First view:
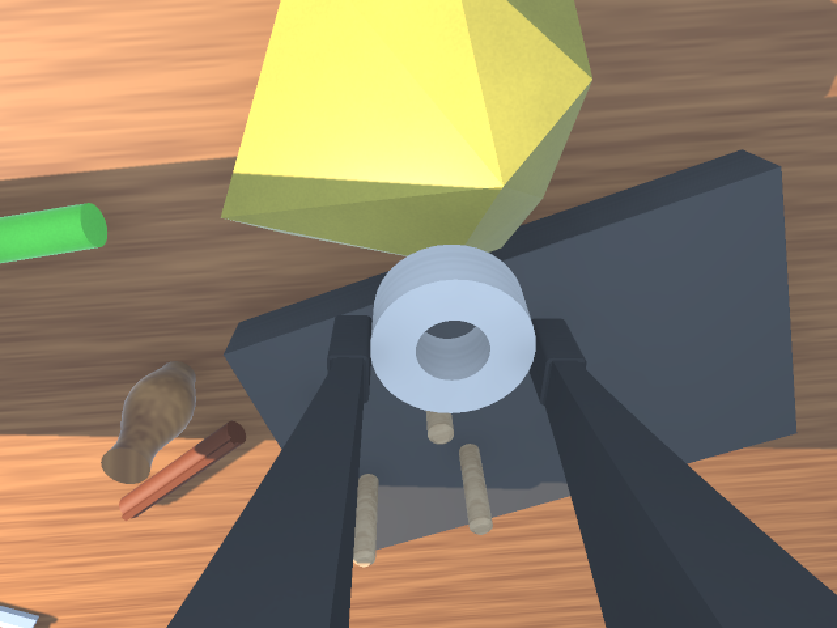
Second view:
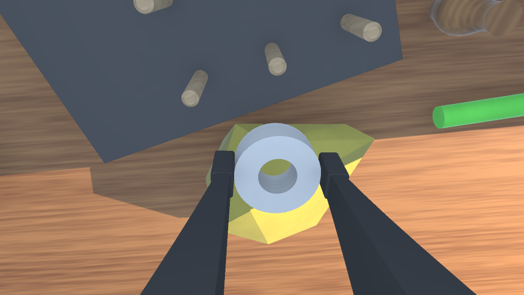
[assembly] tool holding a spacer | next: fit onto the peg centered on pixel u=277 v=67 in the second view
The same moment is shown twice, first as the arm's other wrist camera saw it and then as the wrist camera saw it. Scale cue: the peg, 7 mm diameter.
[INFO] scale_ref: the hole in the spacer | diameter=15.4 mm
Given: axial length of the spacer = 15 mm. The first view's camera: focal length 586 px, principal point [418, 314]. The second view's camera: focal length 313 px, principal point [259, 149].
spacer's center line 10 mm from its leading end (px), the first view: [451, 336]
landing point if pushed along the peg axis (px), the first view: [447, 305]
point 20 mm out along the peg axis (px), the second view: [283, 82]
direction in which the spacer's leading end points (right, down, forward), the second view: [-0.05, -0.40, 0.92]
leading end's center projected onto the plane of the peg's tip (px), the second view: [273, 156]
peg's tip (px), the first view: [441, 437]

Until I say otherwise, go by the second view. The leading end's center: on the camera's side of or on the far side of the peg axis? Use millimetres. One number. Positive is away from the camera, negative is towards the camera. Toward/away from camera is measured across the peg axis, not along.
38.1

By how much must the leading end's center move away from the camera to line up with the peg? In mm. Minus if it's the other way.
-38.1
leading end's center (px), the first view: [448, 311]

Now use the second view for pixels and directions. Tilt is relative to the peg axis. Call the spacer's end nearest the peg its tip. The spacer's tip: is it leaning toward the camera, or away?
away
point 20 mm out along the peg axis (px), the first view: [446, 493]
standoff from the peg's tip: 2.9 mm
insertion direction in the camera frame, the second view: [-0.03, -0.47, 0.88]
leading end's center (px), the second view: [274, 160]

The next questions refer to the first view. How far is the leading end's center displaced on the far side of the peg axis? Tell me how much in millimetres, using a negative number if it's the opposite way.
-38.8

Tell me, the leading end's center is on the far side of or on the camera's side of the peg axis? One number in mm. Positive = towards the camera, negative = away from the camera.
38.8
